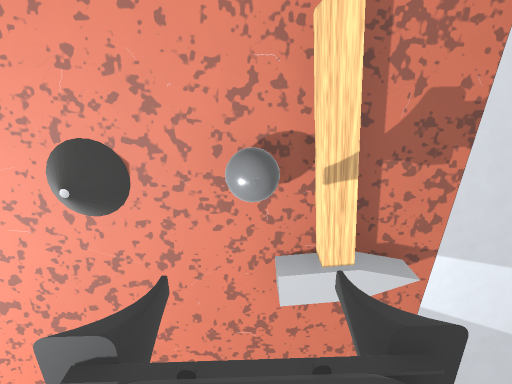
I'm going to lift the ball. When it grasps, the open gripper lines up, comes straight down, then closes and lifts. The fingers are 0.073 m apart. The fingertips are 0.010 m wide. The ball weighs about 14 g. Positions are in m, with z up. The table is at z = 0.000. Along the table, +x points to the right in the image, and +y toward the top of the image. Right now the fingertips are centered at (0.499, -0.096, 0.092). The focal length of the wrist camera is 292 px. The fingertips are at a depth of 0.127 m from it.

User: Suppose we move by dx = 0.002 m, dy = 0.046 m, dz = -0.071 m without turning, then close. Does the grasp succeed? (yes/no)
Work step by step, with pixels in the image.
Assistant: Open fingertips: (193, 146) and (313, 144)
Their height above the table: 0.021 m
Way in: clear.
The fingers overlap it by 0.006 m from their tips.
They only catch its edge, so the first finger pushes it aside.
Answer: no
